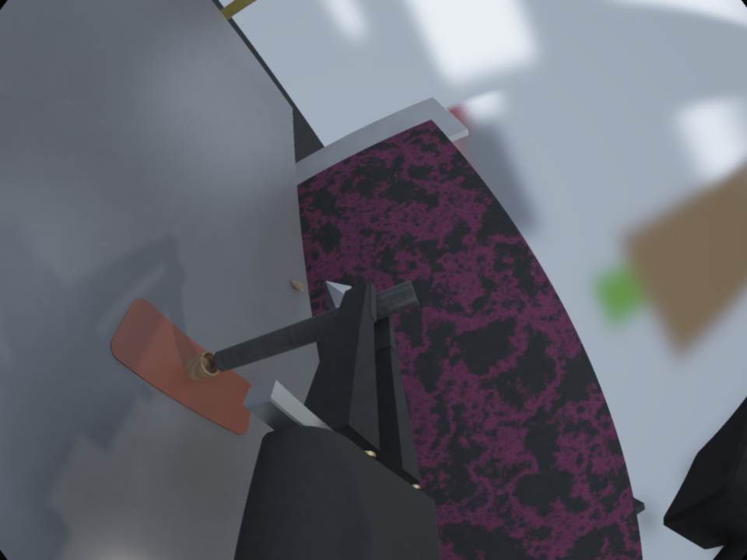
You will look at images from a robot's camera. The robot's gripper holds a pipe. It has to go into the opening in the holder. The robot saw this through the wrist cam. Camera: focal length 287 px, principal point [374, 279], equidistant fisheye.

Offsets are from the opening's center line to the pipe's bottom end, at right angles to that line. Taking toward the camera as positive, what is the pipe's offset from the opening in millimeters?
2.2 mm
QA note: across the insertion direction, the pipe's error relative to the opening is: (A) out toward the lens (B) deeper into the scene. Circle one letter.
A
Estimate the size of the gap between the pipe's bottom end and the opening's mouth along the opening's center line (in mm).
13.2 mm
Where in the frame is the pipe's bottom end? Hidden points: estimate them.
[220, 361]
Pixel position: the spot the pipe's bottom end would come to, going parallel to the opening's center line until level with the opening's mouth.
[209, 365]
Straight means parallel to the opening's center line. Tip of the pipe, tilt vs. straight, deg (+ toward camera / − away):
6°
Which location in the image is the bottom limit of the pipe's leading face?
[224, 371]
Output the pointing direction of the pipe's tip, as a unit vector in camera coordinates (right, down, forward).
[-0.93, 0.36, 0.10]
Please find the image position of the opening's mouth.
[210, 363]
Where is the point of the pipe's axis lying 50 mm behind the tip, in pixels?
[279, 341]
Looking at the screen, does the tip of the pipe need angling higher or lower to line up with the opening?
Lower
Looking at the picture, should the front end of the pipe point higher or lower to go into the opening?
lower
